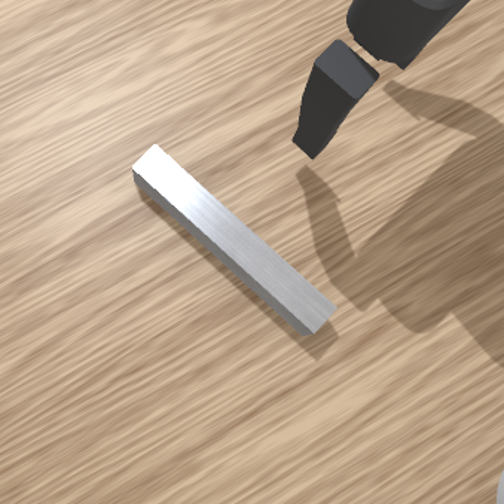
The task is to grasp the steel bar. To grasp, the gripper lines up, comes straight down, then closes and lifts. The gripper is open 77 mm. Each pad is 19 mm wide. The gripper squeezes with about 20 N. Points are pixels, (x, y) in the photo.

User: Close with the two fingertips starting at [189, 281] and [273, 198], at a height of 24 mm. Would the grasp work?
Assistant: Yes
